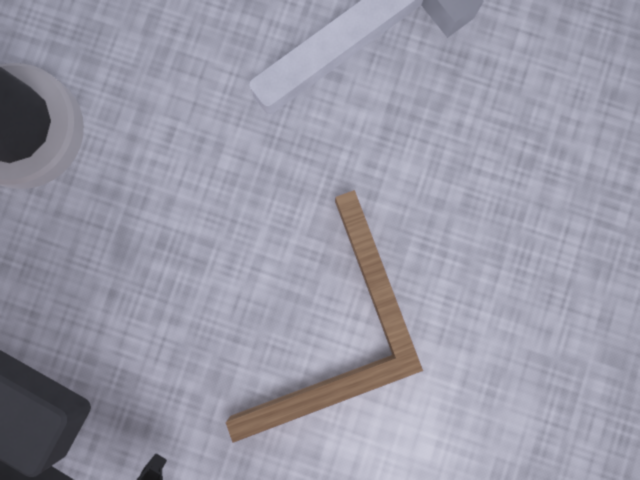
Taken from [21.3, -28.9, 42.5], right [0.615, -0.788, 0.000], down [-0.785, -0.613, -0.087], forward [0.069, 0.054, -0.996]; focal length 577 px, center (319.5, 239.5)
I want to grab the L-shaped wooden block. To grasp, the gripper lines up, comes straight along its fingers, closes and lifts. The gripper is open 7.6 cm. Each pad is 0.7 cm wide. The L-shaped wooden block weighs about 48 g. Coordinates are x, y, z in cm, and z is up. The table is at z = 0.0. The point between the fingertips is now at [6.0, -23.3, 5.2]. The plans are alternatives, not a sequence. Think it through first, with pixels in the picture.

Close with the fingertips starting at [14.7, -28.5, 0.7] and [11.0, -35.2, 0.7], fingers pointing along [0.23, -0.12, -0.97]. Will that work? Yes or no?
Open fingertips: [258, 360] and [300, 461]
Their height above the table: 0.7 cm
Way in: clear.
The fingers overlap it by 1.5 cm from their tips.
Width at the pads: 1.4 cm
Once gripped, the pads press on it head-on.
Weight: about 48 g
Center of mass: [347, 337]
The pads can hold that.
Answer: Yes

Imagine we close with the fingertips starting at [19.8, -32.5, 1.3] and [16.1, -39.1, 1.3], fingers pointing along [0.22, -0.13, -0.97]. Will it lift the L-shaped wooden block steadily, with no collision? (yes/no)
Open fingertips: [347, 338] and [389, 440]
Their height above the table: 1.3 cm
Way in: clear.
The fingers overlap it by 0.9 cm from their tips.
Width at the pads: 1.4 cm
Once gripped, the pads press on it head-on.
Weight: about 48 g
Center of mass: [347, 337]
The pads can hold that.
Answer: yes
